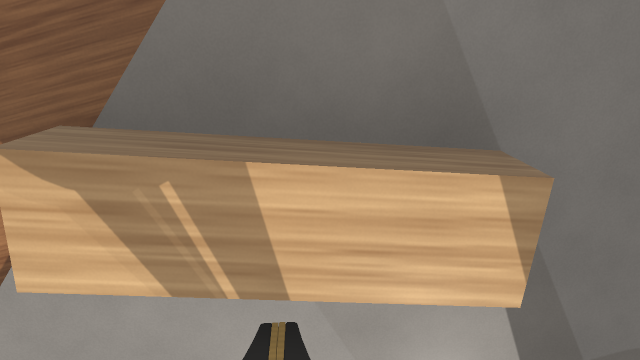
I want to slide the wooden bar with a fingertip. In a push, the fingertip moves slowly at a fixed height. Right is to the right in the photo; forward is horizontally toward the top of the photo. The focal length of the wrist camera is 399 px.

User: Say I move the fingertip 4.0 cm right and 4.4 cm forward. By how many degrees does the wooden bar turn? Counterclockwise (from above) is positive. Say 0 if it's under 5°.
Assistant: 17

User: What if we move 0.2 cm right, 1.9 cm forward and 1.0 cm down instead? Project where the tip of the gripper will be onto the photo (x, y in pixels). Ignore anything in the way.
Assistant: (283, 265)
